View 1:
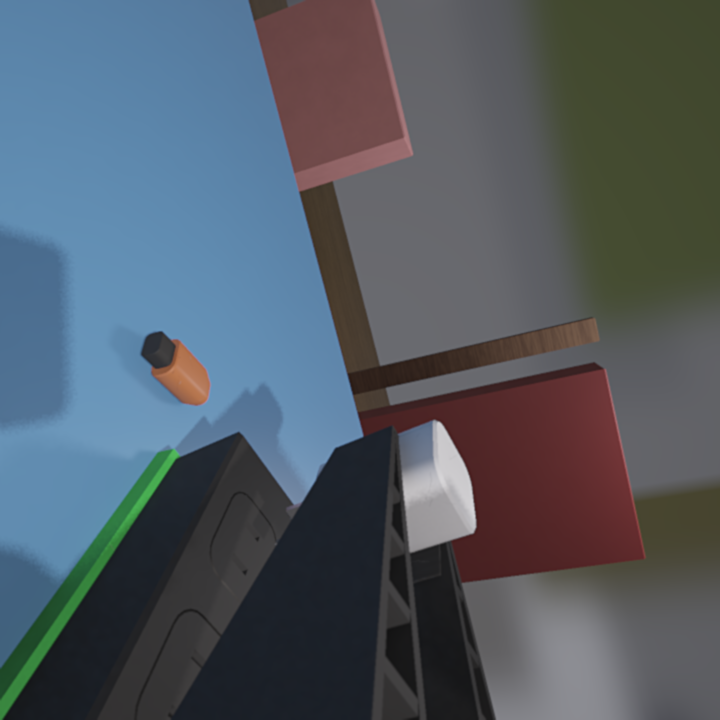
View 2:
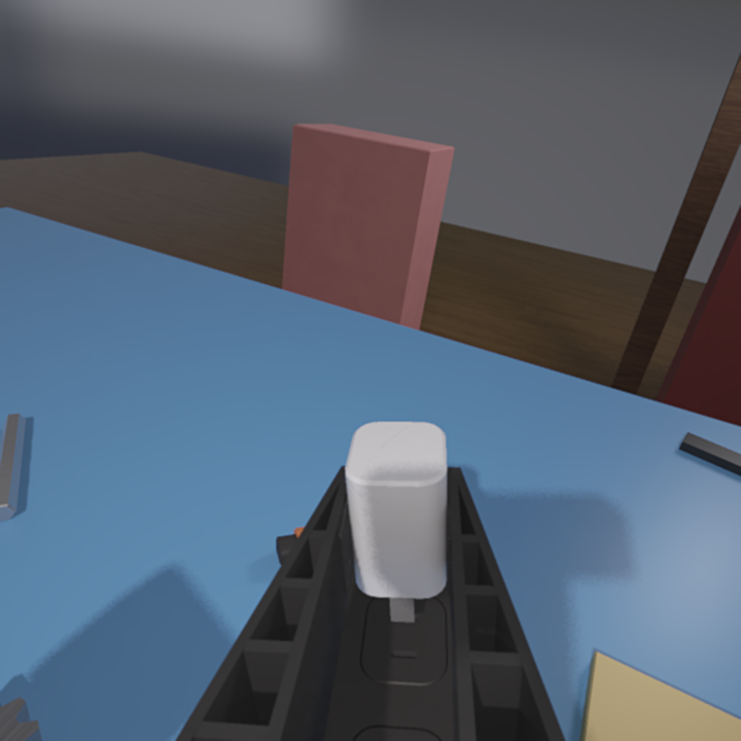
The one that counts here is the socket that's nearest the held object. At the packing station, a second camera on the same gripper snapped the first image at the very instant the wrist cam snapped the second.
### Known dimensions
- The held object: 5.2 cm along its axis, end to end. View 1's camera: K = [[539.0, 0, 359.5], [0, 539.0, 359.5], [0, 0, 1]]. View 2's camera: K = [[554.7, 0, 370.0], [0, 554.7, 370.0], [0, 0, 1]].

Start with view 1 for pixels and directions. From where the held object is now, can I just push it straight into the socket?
Yes. It's lined up and straight, so push it straight in.
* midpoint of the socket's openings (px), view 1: [246, 547]
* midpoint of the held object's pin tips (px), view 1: [285, 533]
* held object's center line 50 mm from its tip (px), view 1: [448, 475]
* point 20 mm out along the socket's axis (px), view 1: [304, 526]
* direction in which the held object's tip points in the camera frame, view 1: [-0.87, 0.39, 0.30]
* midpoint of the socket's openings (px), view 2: [404, 635]
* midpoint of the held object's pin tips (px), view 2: [403, 601]
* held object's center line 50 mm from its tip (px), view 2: [397, 456]
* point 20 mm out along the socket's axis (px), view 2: [402, 586]
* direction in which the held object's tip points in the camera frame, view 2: [0.06, 0.89, 0.44]
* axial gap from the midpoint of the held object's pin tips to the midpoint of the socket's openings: 13.7 mm
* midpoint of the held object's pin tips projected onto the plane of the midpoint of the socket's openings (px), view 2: [405, 634]
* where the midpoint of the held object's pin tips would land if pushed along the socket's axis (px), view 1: [246, 546]
